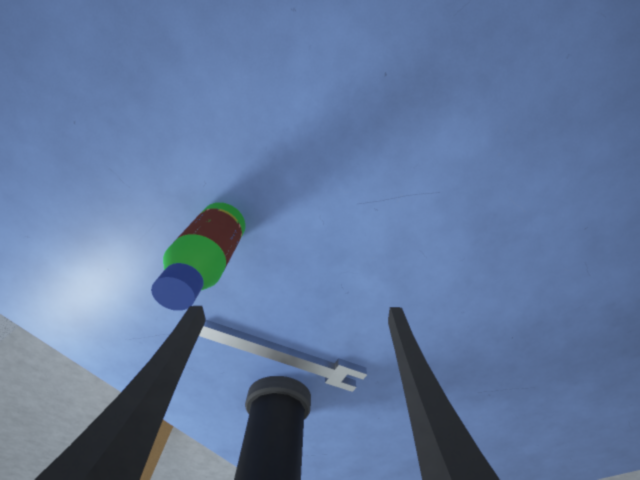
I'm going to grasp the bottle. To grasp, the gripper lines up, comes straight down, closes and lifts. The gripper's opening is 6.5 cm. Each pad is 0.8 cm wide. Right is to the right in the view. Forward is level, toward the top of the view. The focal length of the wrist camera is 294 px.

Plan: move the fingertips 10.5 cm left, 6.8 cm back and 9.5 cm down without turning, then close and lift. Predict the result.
It slips out as the fingers close.
